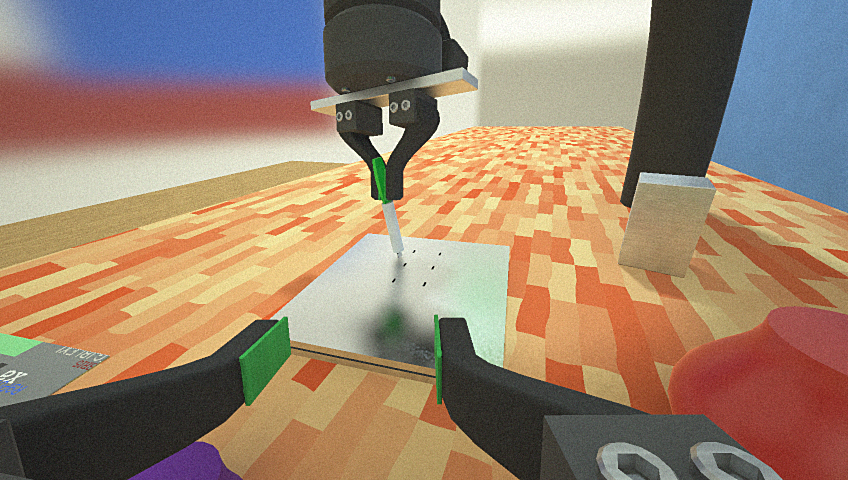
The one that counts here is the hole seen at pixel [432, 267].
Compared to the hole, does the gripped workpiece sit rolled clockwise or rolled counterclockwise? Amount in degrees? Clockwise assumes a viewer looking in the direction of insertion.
Can't tell exactly from this view: probably between 85.0° clockwise and 13.0° clockwise. A closer look or another angle would help.

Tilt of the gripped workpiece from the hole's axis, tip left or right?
Right

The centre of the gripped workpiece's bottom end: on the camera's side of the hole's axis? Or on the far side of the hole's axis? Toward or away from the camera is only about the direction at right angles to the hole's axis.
Far side

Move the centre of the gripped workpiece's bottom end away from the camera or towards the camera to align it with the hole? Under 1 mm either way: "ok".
Towards

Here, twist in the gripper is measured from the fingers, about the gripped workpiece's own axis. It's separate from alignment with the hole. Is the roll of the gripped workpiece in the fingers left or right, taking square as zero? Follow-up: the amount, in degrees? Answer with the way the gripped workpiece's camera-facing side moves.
Hard to tell from this view: probably between 41.0° left and 31.0° right. I'd look again from closer, or from another side.

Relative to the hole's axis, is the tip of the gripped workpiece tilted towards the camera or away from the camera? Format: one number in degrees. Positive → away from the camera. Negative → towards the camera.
0.7

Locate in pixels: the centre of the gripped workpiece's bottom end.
[400, 256]

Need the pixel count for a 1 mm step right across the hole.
1.5

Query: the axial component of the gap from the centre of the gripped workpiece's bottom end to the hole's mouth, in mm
0.4 mm

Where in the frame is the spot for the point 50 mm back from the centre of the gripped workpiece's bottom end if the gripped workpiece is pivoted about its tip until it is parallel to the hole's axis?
[395, 186]

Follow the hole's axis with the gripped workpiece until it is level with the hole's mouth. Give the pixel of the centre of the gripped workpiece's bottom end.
[400, 257]

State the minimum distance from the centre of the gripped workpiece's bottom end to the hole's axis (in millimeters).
27.9 mm
